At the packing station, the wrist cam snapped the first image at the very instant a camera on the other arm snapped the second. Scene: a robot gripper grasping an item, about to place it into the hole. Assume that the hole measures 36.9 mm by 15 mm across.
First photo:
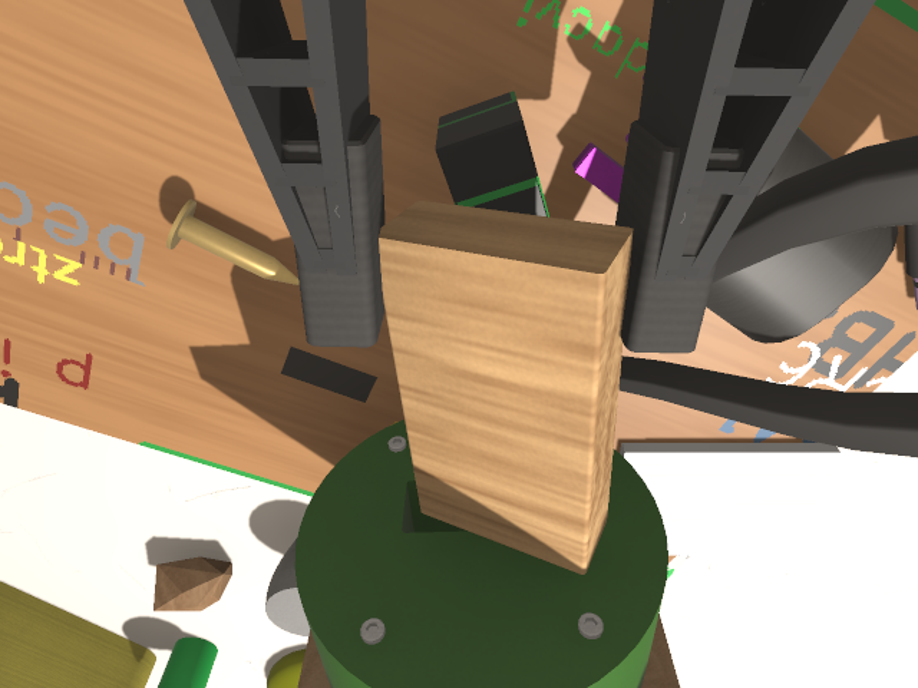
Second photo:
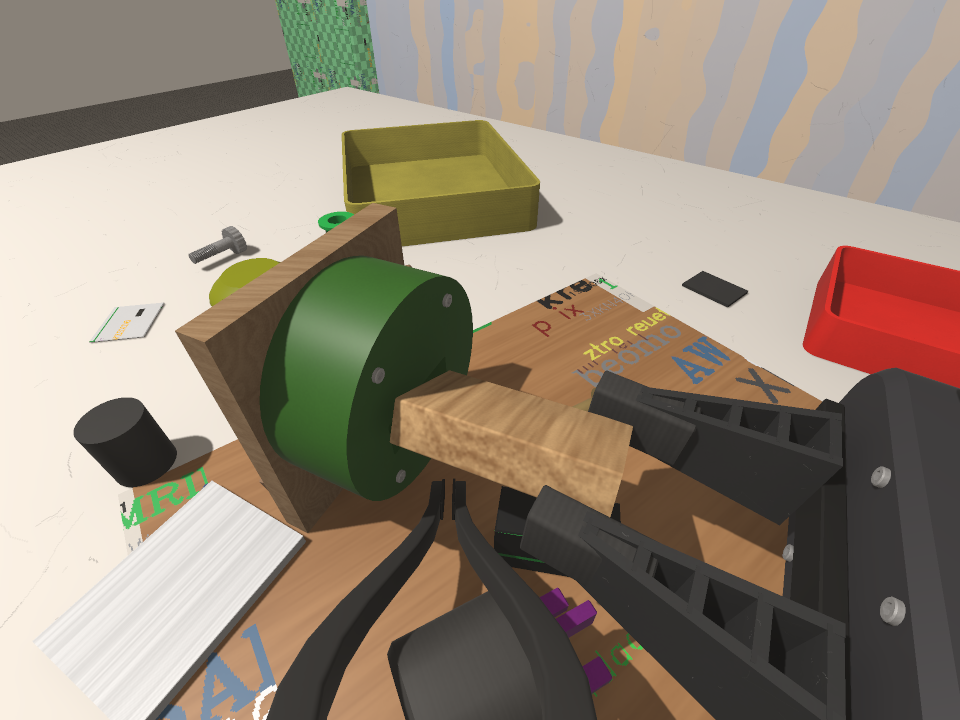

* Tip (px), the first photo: (511, 515)
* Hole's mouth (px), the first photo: (485, 503)
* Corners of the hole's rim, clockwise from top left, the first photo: (406, 480), (563, 475), (573, 527), (401, 533)
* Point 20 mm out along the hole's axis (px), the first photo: (482, 437)
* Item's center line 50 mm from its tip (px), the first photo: (502, 314)
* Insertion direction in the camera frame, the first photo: [0.06, 0.82, 0.57]
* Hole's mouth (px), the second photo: (420, 403)
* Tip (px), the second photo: (422, 403)
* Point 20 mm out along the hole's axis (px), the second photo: (472, 422)
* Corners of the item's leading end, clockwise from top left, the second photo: (395, 398), (450, 369), (444, 407), (389, 443)
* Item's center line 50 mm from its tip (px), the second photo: (571, 452)
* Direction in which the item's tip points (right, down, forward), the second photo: [-0.91, -0.26, 0.32]
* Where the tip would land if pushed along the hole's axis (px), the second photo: (410, 398)
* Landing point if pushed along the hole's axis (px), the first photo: (511, 530)

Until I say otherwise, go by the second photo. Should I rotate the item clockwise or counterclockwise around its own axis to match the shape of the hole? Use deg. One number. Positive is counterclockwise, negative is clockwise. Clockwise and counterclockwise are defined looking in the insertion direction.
27.5

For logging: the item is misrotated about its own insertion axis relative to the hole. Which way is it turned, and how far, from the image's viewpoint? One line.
clockwise 27.5 degrees

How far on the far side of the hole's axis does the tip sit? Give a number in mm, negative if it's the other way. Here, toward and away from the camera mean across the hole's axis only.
-9.3

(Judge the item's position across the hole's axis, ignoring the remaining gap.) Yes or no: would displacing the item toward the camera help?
No

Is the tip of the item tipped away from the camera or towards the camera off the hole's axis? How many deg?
Towards, 0.3 deg

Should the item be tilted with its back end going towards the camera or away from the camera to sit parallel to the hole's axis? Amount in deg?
Towards, 0.3 deg

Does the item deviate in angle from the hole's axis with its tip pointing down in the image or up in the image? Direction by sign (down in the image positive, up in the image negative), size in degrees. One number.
1.6

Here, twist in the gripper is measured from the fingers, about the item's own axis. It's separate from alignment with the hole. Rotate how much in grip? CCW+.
+27.3°

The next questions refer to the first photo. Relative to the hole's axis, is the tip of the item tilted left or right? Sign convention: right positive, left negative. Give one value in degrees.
1.5

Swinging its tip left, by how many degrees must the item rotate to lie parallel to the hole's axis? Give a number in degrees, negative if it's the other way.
1.5

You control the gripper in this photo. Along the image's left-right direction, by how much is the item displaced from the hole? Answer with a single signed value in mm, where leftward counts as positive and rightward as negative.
-5.5 mm

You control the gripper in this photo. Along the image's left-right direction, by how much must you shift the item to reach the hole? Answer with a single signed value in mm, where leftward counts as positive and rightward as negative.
+5.5 mm
